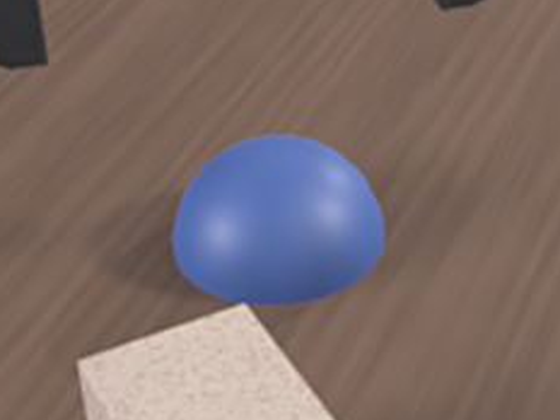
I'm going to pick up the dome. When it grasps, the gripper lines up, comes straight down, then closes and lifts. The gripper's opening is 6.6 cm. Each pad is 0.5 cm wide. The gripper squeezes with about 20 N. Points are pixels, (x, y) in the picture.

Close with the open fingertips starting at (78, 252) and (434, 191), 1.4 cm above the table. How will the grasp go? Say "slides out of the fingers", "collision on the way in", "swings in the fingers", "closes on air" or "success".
slides out of the fingers
